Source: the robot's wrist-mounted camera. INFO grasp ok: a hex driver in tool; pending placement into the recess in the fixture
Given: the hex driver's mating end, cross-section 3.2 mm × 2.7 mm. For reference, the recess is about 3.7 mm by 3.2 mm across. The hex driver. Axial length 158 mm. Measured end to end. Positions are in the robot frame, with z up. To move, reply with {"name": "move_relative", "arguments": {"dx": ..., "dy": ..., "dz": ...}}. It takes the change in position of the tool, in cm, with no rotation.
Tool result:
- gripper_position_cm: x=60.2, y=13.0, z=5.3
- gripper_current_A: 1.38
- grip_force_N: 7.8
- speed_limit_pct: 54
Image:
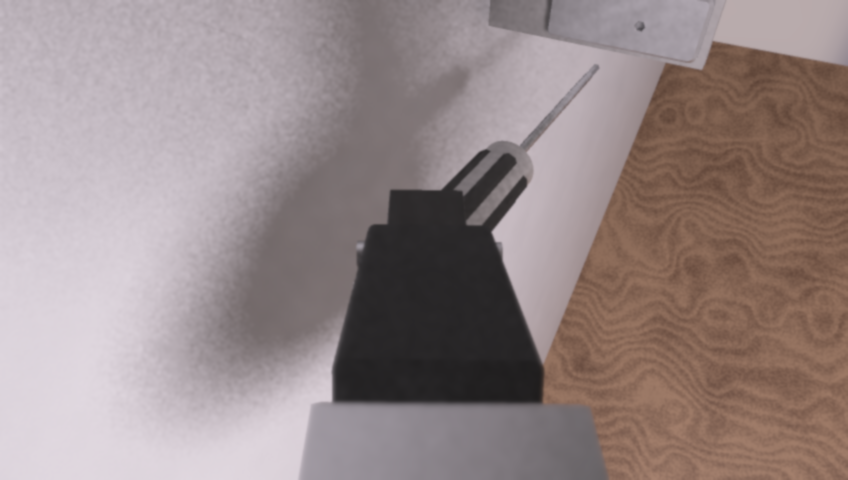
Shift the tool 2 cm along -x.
{"name": "move_relative", "arguments": {"dx": -2.0, "dy": 0.0, "dz": 0.0}}
